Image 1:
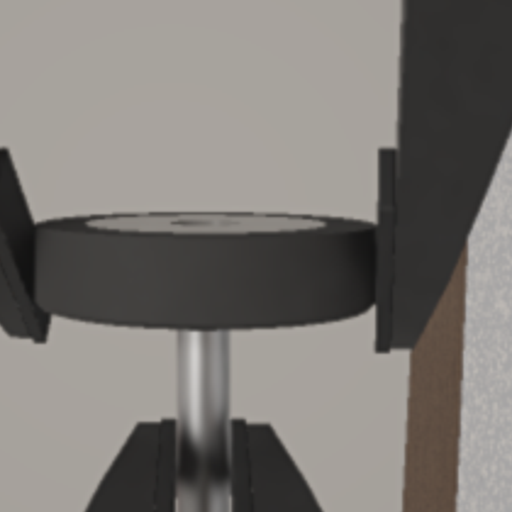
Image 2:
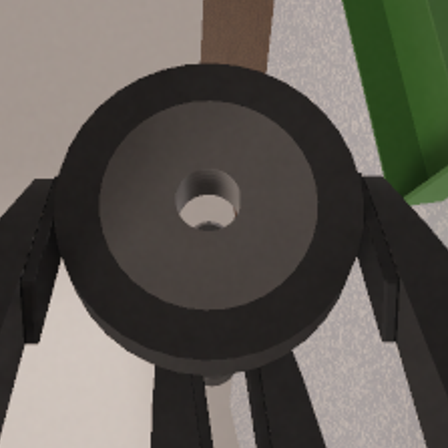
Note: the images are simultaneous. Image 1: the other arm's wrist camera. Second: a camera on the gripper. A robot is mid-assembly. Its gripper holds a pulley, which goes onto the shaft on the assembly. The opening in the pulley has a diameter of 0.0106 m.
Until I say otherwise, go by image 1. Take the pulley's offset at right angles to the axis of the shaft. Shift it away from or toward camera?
Toward
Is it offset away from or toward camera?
Away
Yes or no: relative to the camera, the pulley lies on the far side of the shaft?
Yes
